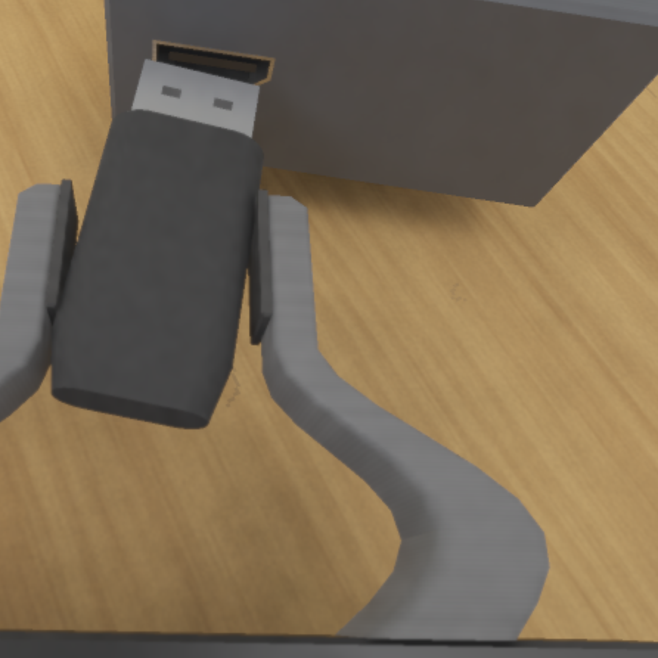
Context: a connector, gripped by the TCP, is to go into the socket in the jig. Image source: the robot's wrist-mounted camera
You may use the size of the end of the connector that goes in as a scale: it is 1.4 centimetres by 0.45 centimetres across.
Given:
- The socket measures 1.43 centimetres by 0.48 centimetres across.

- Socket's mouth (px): [211, 66]
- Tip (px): [200, 84]
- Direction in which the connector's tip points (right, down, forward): [0.17, -0.88, 0.44]
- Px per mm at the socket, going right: 7.9
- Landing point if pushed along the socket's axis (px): [204, 59]
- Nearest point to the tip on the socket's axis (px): [207, 91]
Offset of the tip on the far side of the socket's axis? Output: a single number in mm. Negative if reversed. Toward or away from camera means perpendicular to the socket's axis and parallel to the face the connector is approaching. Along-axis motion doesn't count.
-0.9
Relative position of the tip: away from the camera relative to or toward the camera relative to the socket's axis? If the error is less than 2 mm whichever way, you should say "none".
none
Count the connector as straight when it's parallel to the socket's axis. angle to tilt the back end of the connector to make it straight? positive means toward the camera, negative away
+1.5°
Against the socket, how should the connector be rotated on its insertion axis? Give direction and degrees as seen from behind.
Anticlockwise 5.1°
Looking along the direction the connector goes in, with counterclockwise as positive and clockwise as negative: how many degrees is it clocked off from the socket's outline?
-5.1°
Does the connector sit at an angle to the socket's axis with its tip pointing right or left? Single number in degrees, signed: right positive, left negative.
1.4
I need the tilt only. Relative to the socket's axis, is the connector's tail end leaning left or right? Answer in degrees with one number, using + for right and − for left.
-1.4
